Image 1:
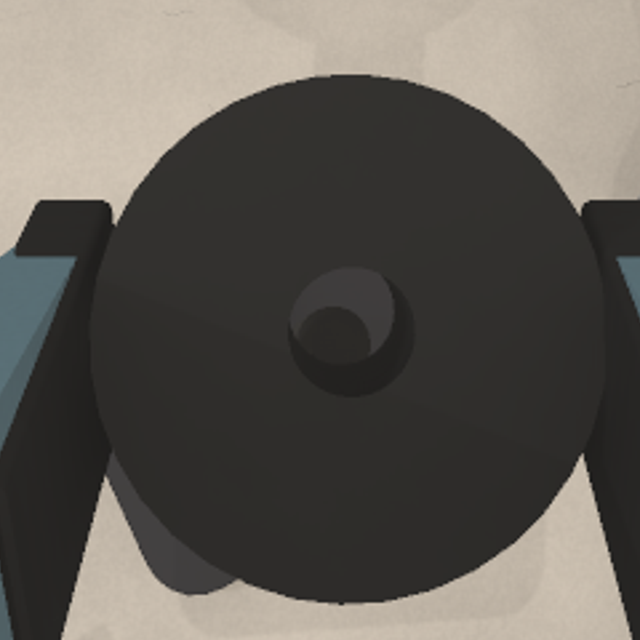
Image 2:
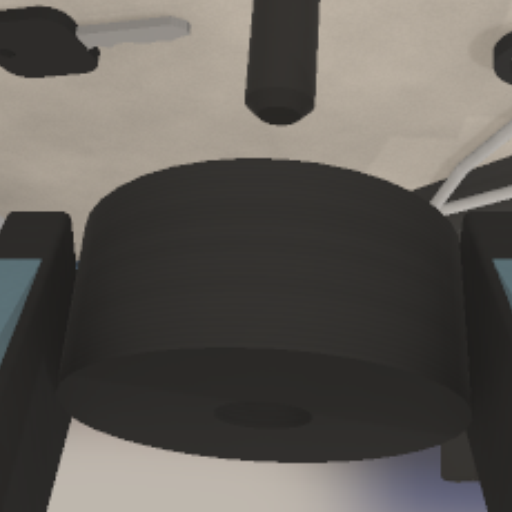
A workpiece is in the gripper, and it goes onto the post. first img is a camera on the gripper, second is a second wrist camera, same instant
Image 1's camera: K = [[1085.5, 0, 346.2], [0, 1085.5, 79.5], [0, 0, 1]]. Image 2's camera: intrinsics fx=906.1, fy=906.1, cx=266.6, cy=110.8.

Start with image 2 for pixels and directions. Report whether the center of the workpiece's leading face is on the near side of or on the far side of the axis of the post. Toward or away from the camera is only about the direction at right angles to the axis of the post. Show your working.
Leading end at (271, 250), post at (278, 116)
Gap along the axis ≈ 14.9 mm
Pushed straight on, it lands at (279, 128)
Its miss has a component of 12.0 px to the far side
Scale that way ≈ 3.76 px/mm
Offset = 12.0 / 3.76 = 3.2 mm
Answer: far side
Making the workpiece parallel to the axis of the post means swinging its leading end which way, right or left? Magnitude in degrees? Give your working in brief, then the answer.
Leading end at (271, 250)
10 mm back along its center line: (266, 338)
If it were straight, that would be at (265, 341)
The difference has a component of 1.3 px right
At about 9.57 px/mm, that's 1.3 / 9.57 = 0.1 mm
Its rear end leans asin(0.1 / 10) = 1° that way, so its leading end points left
Answer: right, 1°
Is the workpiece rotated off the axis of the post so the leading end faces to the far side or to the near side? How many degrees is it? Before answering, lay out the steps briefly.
Leading end at (271, 250)
10 mm back along its center line: (266, 338)
If it were straight, that would be at (265, 341)
The difference has a component of 2.5 px to the near side
At about 2.1 px/mm, that's 2.5 / 2.1 = 1.2 mm
Its rear end leans asin(1.2 / 10) = 7° that way, so its leading end points to the far side
Answer: far side, 7°
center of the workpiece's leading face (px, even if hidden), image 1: (341, 310)
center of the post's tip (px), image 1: (334, 344)
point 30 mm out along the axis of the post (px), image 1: (354, 346)
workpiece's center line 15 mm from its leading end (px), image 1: (350, 327)
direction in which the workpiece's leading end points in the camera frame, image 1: [-0.05, 0.12, 0.99]
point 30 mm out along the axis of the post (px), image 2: (260, 386)
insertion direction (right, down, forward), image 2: [0.07, -0.89, 0.45]
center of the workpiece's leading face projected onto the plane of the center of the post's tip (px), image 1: (333, 314)
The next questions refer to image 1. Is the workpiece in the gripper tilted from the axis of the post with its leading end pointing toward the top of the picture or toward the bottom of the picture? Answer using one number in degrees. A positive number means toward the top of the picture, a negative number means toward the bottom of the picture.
+7
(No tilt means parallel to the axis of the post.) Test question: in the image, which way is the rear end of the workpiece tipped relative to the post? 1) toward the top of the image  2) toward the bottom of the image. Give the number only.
2
